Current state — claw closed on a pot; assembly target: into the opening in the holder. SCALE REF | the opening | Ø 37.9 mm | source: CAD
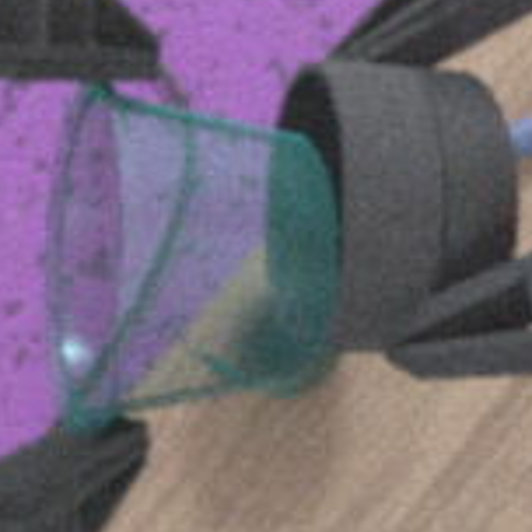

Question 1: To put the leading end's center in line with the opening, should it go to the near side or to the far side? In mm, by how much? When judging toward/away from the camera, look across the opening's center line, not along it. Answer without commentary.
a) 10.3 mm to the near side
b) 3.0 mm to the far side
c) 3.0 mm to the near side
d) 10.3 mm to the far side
b
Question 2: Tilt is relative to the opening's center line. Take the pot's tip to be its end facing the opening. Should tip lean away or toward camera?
toward
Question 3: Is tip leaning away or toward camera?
away
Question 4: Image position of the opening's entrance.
(301,204)
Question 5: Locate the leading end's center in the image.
(288,257)
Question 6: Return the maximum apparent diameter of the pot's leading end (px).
248 px
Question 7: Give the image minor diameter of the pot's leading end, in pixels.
91 px
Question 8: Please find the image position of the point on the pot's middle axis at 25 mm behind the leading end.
(111,253)
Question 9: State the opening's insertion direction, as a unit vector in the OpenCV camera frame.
[0.97, 0.06, 0.23]
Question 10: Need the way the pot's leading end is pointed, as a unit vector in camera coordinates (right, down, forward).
[0.94, 0.06, 0.33]
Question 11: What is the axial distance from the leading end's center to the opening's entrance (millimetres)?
2.6 mm
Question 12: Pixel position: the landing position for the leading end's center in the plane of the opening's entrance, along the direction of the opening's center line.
(306,257)
